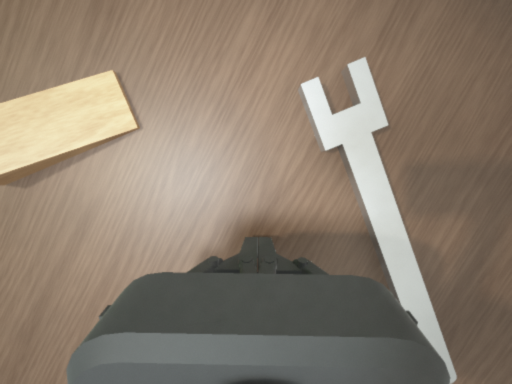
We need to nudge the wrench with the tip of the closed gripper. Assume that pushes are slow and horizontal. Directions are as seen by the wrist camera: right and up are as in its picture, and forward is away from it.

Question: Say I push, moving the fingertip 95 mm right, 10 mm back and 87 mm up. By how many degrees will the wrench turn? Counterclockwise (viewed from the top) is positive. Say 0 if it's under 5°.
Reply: -33
